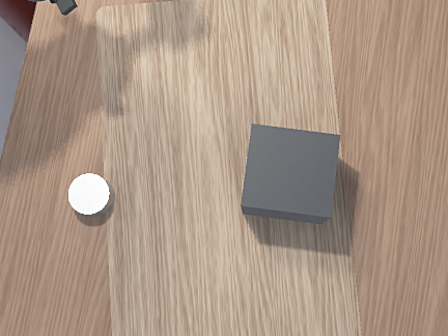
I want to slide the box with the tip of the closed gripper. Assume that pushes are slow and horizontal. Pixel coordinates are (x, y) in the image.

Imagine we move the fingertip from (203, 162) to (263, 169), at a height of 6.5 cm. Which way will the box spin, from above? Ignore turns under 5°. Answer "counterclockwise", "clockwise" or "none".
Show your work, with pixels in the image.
In the image, it goes mostly right.
The center of mass is at (288, 176). Projected to the push's height, it's at (290, 171).
The push's line passes through the center of mass.
Pushing right, through the center of mass, slides it with almost no turn.
Answer: none
